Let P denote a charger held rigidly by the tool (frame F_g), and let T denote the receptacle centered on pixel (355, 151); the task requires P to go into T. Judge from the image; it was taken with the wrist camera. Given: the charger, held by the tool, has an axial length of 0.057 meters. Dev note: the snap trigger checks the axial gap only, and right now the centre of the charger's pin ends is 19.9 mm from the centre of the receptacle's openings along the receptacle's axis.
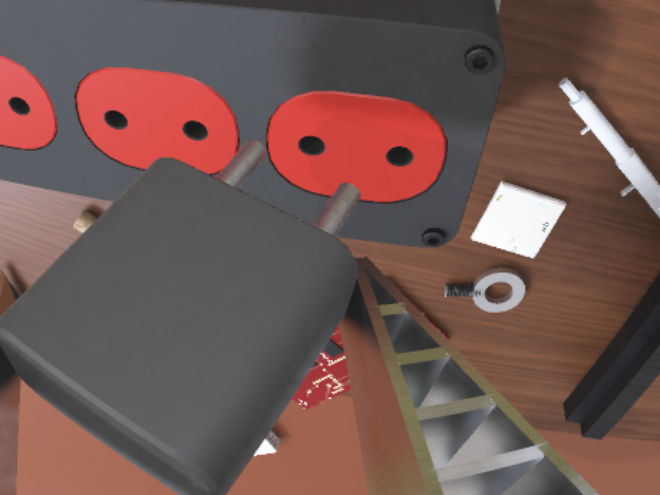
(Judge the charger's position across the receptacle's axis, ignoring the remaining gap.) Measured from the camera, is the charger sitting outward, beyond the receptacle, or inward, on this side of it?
Inward

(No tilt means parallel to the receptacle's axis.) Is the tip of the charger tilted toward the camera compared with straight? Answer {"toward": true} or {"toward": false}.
{"toward": true}

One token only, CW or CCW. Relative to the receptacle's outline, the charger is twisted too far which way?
CW

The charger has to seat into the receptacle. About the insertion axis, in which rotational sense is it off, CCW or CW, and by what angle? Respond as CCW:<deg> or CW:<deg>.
CW:4

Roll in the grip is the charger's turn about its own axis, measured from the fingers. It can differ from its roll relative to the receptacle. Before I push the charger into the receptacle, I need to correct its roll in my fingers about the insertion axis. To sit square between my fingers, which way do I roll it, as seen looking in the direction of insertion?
Clockwise

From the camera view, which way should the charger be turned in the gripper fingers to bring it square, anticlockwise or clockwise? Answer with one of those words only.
clockwise

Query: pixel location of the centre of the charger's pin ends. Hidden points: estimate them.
(303, 168)

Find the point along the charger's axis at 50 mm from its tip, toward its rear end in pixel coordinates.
(127, 389)

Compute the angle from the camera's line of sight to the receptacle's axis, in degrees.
44 degrees

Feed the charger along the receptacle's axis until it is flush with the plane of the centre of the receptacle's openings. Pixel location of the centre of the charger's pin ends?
(318, 97)
